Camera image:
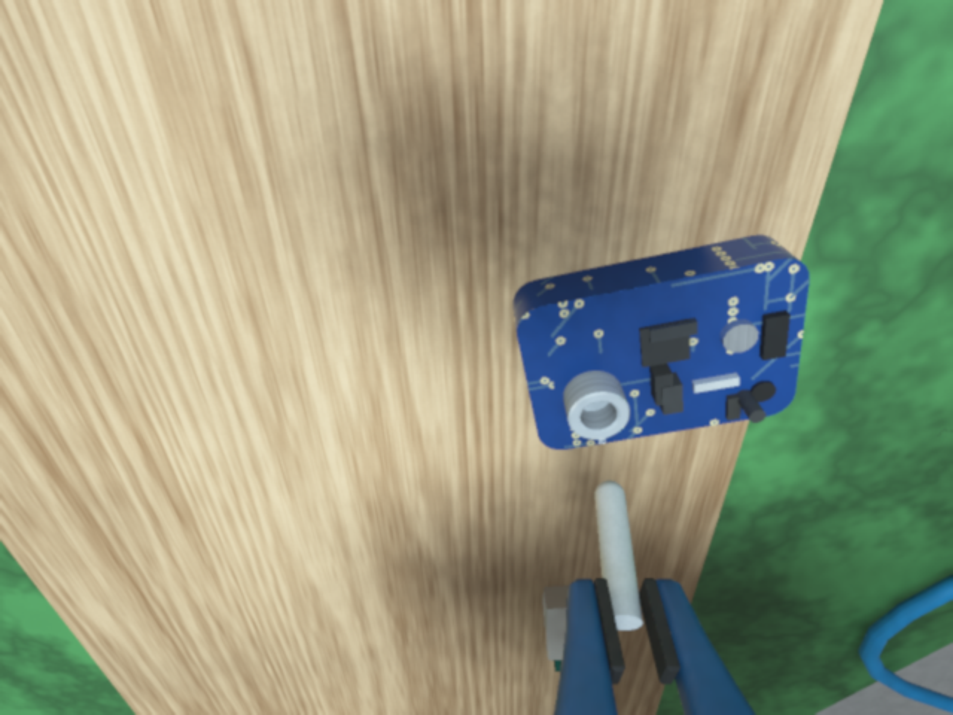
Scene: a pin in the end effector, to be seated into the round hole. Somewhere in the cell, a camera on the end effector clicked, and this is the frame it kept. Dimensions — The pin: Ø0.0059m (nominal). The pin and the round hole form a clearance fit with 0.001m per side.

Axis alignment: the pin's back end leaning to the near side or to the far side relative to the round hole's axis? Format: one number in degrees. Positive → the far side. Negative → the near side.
+6

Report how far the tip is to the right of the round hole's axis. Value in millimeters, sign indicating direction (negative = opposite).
-2.0

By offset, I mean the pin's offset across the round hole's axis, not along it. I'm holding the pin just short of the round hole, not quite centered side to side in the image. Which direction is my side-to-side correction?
Rightward.

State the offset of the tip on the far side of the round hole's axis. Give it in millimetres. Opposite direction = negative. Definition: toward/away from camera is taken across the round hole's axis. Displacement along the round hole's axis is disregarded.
+7.4

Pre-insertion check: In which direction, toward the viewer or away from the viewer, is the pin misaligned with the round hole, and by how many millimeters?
Away from the viewer, 7.4 mm
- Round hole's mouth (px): (599, 417)
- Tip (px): (608, 483)
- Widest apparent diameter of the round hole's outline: 38 px
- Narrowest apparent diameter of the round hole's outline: 28 px
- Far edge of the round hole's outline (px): (603, 430)
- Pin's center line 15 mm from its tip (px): (616, 550)
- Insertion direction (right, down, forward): [0.00, -0.56, 0.83]
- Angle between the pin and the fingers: 6°
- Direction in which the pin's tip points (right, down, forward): [0.09, -0.67, 0.74]
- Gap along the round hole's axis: 11.9 mm
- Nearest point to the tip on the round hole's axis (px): (611, 456)
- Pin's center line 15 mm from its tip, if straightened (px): (625, 544)
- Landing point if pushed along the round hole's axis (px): (597, 443)
